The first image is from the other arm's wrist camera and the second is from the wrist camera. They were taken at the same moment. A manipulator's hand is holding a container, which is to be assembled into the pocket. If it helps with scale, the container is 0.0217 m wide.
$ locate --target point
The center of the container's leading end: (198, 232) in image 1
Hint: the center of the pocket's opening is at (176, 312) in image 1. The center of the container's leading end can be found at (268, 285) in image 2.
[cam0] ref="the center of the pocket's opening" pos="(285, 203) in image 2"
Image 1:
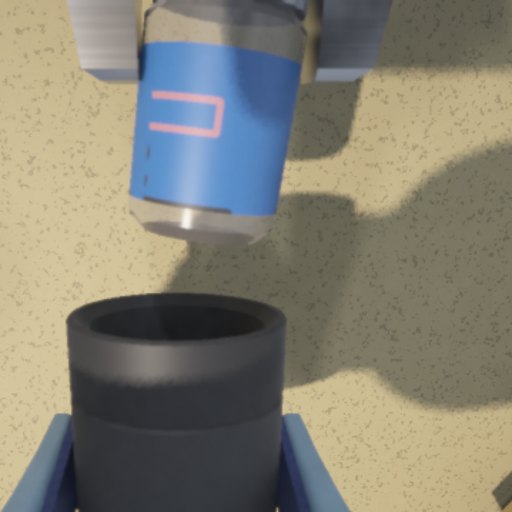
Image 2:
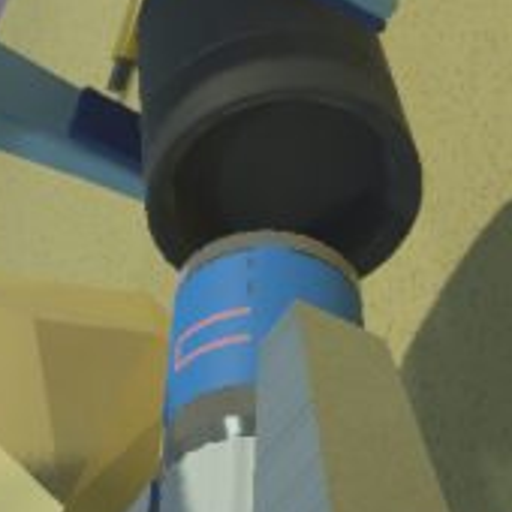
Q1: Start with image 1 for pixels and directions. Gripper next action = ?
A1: Tilt the container's tail end 7.0° to the left and 4.2° away from the viewer, pivoting on its leading end. Move the container 3.4 mm to the left. Then slide it straight in.
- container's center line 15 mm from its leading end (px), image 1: (212, 125)
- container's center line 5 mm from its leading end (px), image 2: (267, 317)
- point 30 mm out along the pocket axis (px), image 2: (319, 379)
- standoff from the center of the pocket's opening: 12.9 mm
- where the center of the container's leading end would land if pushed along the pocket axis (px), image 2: (257, 216)
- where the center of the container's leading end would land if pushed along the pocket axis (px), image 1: (198, 315)
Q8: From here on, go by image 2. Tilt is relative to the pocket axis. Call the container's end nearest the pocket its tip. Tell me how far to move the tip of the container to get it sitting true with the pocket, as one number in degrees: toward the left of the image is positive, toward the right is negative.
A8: 7.6°
